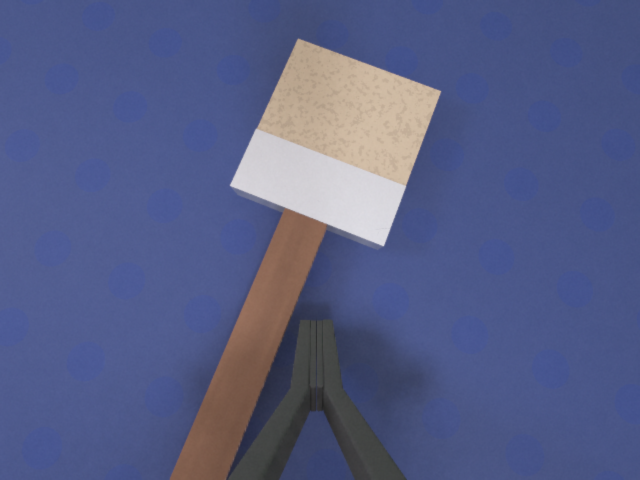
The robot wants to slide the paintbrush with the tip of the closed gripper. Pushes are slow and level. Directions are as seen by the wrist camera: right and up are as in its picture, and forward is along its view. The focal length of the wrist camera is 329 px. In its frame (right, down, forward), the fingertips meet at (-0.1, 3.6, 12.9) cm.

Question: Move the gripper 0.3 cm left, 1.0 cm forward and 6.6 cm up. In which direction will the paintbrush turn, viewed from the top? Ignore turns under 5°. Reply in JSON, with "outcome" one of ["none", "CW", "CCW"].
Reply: {"outcome": "none"}

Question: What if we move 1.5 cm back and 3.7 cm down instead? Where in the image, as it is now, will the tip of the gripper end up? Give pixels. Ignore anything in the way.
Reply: (316, 450)

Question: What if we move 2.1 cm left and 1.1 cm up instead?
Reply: (261, 304)
